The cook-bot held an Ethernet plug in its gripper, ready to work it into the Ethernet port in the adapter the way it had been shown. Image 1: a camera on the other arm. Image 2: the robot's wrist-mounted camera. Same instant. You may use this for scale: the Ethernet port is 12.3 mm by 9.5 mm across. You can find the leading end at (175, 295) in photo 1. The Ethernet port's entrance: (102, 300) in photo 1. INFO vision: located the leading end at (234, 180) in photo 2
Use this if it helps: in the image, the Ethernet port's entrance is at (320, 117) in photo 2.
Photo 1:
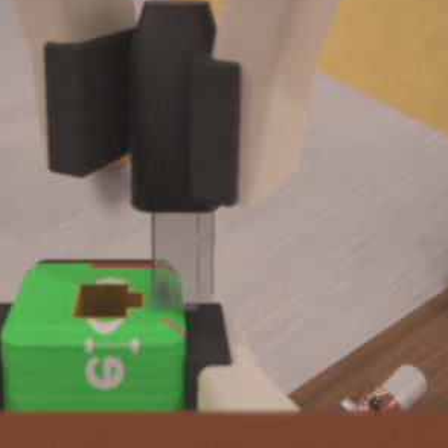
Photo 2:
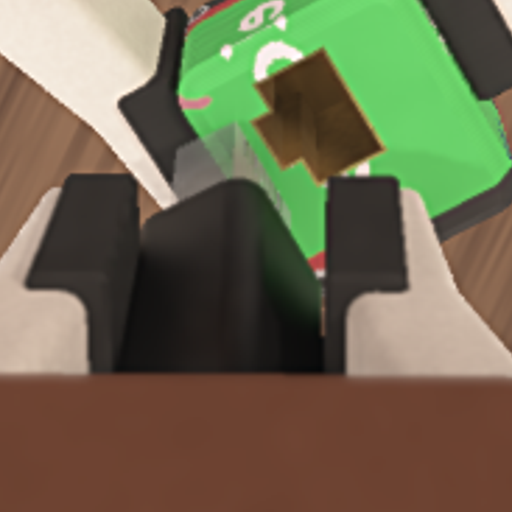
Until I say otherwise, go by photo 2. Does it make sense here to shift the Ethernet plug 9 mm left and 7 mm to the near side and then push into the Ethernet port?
Not yet. That move goes the wrong way. Move the Ethernet plug 9 mm right and 7 mm to the near side. Then slide it straight in.
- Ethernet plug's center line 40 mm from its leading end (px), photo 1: (176, 25)
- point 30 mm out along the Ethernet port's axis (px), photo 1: (99, 99)
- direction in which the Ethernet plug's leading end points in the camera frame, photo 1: [0.00, 0.98, 0.22]
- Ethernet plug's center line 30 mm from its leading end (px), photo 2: (226, 361)
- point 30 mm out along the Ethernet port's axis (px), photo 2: (332, 286)
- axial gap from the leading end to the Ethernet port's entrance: 0 mm
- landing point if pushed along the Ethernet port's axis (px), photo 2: (234, 179)
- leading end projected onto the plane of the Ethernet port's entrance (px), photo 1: (175, 296)
